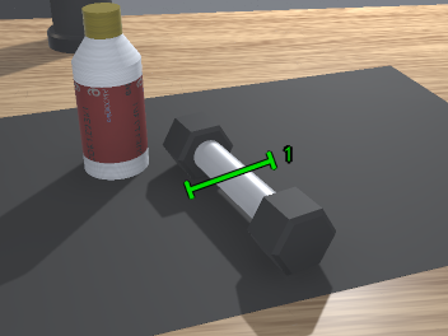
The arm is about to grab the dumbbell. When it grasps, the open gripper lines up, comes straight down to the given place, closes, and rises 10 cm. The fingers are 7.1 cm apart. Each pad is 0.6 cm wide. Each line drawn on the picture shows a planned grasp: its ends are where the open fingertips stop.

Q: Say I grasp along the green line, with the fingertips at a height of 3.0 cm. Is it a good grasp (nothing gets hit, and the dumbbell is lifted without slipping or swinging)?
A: No
